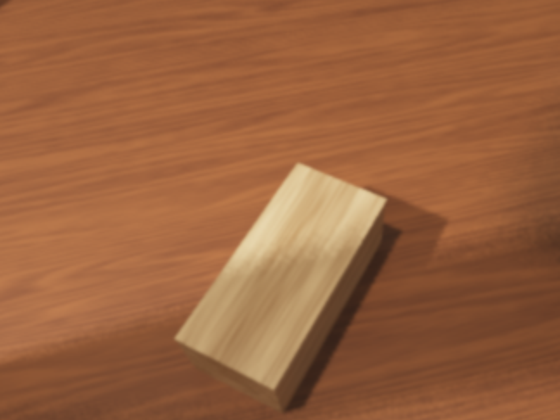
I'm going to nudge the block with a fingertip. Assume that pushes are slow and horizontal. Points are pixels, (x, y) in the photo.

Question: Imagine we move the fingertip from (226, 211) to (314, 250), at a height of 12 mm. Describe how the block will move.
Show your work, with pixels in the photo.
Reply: In the photo, it goes mostly right.
The center of mass is at (290, 284).
The push's line passes above the center of mass.
Pushing right, above the center of mass, turns it clockwise.
Answer: It slides, and turns clockwise by about 35° (seen from above).
